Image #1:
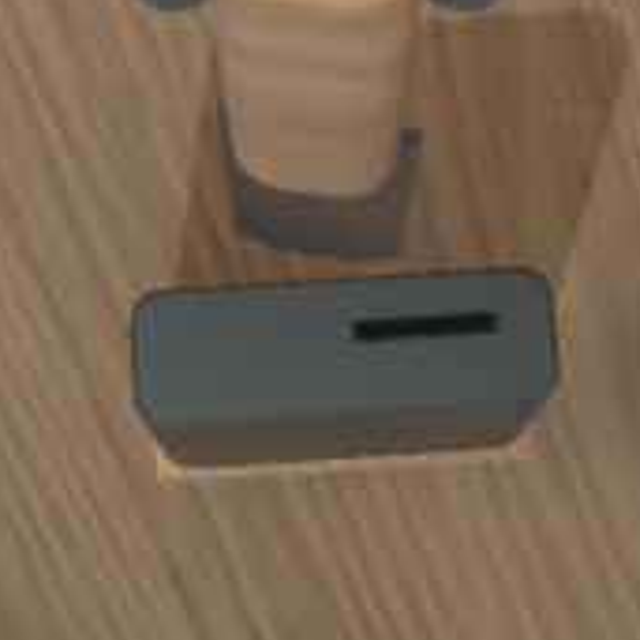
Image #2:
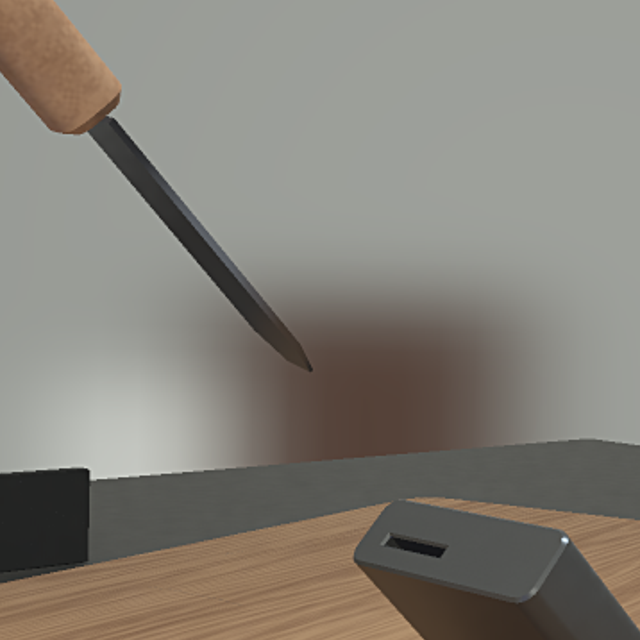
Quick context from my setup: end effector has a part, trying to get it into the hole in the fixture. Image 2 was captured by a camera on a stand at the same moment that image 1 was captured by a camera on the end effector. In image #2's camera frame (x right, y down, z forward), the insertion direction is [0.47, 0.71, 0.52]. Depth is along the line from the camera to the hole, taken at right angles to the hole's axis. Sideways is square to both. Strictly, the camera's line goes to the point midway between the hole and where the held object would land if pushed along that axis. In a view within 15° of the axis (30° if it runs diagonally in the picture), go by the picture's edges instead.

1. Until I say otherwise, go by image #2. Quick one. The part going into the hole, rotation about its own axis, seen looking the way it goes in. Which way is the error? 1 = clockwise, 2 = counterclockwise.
1

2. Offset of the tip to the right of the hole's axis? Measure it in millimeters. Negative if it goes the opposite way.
6

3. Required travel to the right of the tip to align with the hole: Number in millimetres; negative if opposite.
-6

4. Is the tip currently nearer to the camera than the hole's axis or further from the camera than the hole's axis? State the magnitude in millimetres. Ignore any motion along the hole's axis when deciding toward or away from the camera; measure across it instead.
14 mm nearer
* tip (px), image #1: [318, 253]
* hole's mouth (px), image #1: [426, 324]
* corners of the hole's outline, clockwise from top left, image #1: [355, 319], [495, 310], [496, 329], [357, 338]
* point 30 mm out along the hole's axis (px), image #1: [436, 289]
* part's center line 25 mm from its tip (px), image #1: [318, 209]
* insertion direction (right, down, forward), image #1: [0.01, 0.28, 0.96]
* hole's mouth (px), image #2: [413, 545]
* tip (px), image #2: [300, 365]
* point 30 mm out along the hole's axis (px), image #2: [339, 458]
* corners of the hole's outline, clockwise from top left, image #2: [389, 534], [445, 547], [439, 556], [382, 543]
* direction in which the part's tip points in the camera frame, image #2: [0.47, 0.71, 0.52]
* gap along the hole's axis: 60 mm
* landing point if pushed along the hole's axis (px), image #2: [458, 555]
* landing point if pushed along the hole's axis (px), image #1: [318, 331]

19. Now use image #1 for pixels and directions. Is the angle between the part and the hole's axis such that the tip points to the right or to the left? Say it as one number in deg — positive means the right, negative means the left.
0
